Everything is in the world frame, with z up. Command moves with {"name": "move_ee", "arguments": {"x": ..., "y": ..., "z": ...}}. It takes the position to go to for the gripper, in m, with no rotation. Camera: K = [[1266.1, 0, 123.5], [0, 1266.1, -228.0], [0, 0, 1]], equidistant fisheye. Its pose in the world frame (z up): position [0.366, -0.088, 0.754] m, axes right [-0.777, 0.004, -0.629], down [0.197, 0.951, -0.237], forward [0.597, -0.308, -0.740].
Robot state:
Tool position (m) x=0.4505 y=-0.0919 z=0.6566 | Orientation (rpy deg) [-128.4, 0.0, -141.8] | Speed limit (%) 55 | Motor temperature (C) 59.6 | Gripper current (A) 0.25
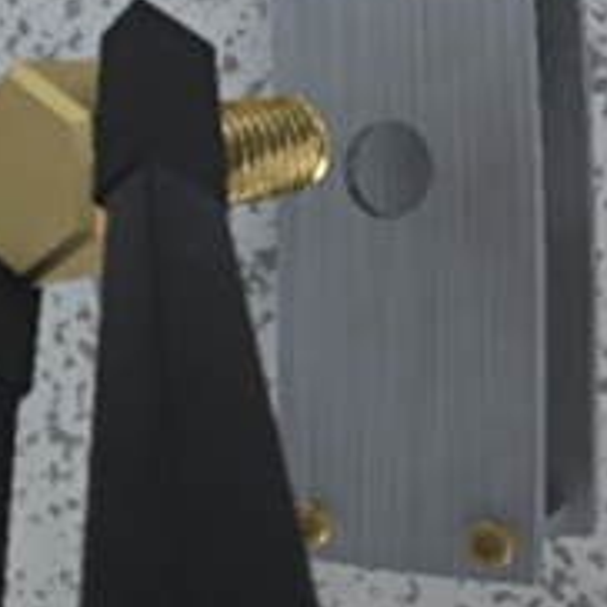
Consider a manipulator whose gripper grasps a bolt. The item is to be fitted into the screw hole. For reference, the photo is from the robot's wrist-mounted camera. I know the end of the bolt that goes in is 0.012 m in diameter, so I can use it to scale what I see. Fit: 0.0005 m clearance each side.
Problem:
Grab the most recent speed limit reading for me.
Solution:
55%
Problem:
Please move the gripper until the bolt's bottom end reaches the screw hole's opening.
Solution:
{"name": "move_ee", "arguments": {"x": 0.4477, "y": -0.0885, "z": 0.6376}}
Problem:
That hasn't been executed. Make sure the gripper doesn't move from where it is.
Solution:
{"name": "move_ee", "arguments": {"x": 0.4505, "y": -0.0919, "z": 0.6566}}
